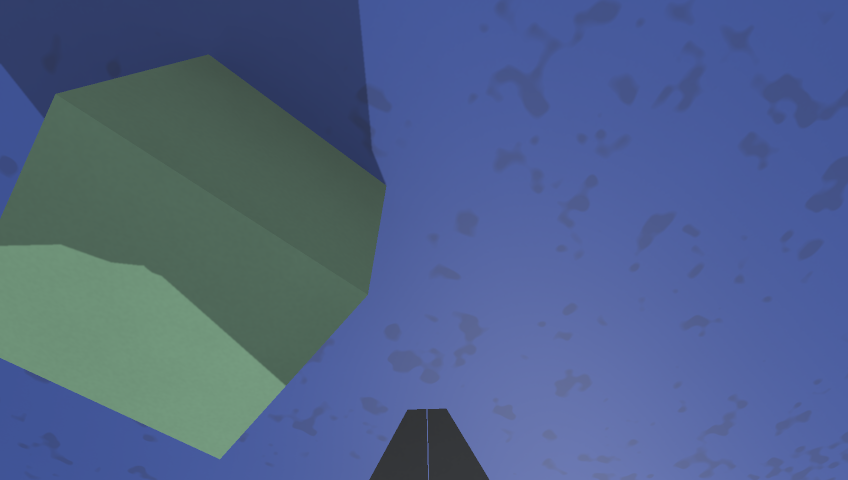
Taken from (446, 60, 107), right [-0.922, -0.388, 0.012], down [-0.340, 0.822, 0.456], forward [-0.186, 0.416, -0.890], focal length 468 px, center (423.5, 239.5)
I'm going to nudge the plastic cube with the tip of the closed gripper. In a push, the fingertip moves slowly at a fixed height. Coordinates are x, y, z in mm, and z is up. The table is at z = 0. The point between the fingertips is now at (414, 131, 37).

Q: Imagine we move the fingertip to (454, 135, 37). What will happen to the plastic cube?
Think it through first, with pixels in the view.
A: The push goes from (427, 419) to (233, 378).
In the view, it goes mostly left.
The center of mass is at (213, 244). Projected to the push's height, it's at (183, 280).
The push's line passes below the center of mass.
Pushing left, below the center of mass, turns it clockwise.
Answer: It slides, and turns clockwise by about 20° (seen from above).

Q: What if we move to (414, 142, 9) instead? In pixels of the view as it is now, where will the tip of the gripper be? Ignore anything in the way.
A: (409, 362)

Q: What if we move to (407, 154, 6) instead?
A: (416, 390)

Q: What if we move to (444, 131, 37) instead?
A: (287, 378)

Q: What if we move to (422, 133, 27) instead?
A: (390, 378)

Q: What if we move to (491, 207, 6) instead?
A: (94, 433)
